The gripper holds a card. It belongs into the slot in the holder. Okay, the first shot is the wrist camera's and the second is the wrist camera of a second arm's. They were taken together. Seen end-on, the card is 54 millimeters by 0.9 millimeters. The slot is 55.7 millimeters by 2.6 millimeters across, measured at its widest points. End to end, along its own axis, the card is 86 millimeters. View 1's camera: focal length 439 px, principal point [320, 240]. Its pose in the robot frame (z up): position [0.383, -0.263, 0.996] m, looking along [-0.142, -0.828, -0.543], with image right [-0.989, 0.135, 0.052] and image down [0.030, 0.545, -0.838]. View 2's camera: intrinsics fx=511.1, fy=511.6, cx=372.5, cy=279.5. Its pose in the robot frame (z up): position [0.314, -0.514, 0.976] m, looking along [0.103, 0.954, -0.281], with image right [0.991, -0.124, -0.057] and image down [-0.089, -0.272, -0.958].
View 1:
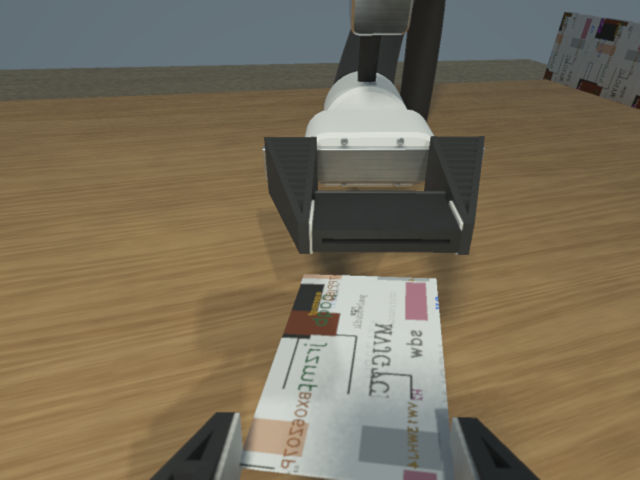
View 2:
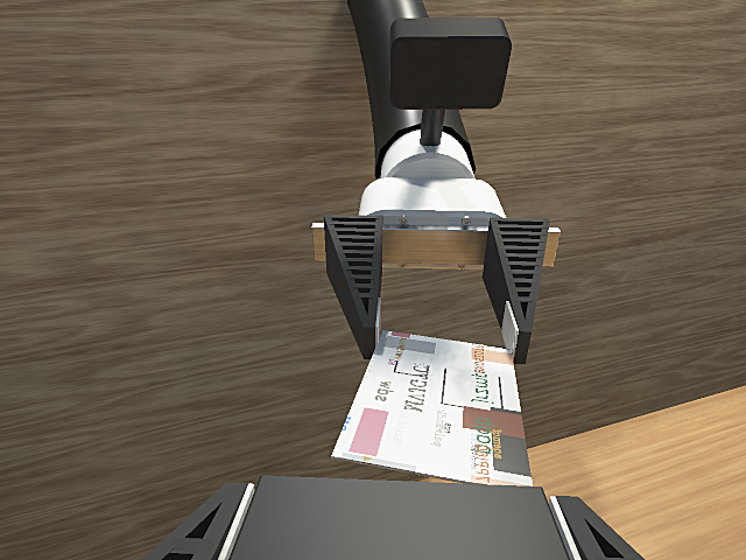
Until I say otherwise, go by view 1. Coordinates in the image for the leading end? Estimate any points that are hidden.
[368, 276]

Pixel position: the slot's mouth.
[385, 241]

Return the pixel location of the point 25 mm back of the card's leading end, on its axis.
[362, 316]

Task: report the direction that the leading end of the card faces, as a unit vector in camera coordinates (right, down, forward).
[0.17, -0.51, 0.84]

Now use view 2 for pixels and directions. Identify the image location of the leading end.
[429, 476]

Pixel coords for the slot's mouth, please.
[399, 501]

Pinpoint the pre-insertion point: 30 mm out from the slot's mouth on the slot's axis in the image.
[399, 425]

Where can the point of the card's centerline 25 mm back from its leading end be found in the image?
[435, 422]

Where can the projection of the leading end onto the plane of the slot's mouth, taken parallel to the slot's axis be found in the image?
[433, 525]

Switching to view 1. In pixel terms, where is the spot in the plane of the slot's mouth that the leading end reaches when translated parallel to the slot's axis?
[366, 253]

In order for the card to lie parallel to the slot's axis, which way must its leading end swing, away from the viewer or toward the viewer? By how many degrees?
2 deg toward

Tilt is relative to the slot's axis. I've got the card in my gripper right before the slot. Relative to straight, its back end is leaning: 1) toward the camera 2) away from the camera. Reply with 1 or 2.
1

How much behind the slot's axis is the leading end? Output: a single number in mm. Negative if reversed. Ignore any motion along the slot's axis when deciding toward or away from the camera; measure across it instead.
5.1

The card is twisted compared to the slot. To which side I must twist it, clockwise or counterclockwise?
Clockwise

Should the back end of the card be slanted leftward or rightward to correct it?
It should be slanted rightward.

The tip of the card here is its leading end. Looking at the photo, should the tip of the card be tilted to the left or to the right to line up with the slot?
To the left.

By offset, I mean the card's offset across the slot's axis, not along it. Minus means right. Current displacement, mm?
9.2 mm

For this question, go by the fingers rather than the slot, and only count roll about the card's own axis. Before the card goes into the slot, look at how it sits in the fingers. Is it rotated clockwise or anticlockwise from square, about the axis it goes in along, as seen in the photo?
It's rotated anticlockwise from square.

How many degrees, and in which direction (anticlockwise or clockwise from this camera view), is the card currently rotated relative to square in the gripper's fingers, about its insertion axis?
4°, anticlockwise
